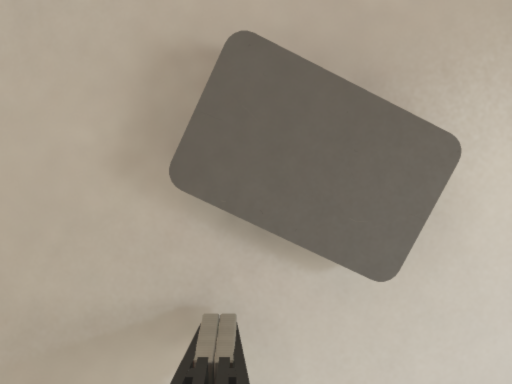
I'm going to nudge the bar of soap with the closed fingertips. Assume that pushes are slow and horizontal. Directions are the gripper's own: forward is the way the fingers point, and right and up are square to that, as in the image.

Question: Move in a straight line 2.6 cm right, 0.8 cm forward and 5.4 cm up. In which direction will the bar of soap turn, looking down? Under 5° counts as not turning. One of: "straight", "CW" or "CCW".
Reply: straight

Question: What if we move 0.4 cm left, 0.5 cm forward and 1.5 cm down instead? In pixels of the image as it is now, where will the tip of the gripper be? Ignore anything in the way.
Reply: [211, 358]

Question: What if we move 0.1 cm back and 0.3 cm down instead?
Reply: [220, 343]
